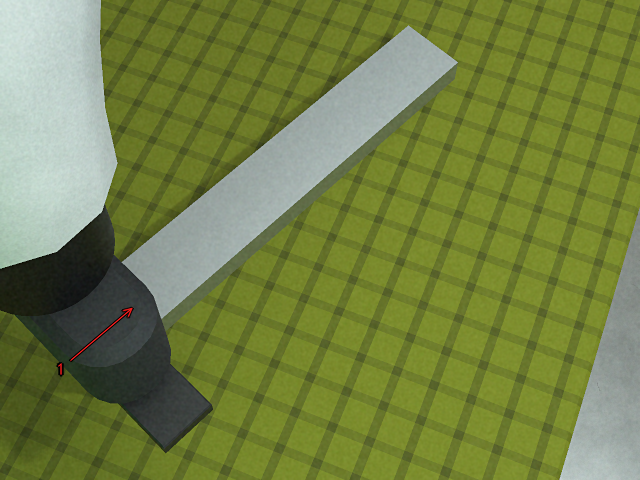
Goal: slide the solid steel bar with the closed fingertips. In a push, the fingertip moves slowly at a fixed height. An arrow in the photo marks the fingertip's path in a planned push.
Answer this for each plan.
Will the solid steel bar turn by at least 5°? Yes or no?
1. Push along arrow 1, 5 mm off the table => No
